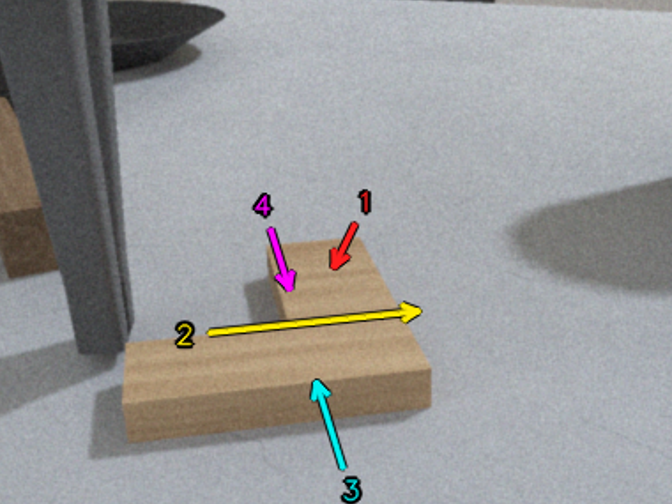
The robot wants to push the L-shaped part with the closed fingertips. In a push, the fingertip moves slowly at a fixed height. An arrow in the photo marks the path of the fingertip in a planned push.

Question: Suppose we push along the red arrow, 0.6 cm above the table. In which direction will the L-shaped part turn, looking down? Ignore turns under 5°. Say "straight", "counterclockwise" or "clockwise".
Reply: straight
